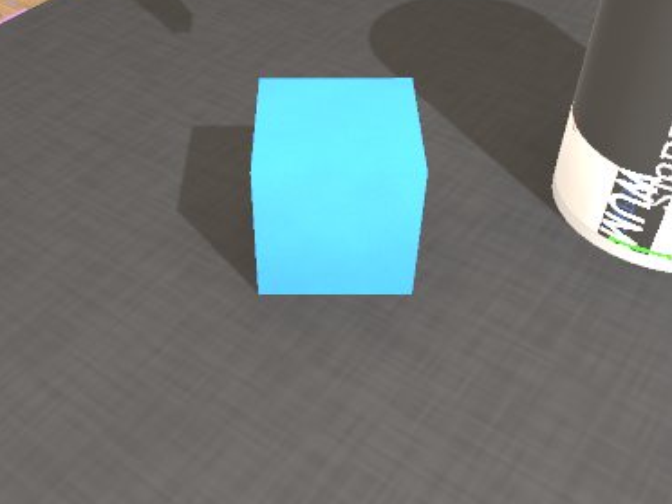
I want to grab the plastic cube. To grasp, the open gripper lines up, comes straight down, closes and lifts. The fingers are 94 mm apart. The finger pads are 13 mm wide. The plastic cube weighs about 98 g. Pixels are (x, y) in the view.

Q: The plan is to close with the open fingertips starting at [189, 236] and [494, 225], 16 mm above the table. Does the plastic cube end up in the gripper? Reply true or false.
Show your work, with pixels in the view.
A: Way in: clear.
The fingers overlap it by 31 mm from their tips.
Width at the pads: 47 mm
Once gripped, the pads press on it head-on.
Weight: about 98 g
Center of mass: [335, 186], 13 mm horizontally from the middle of where it's gripped
The pads can hold that.
Answer: true
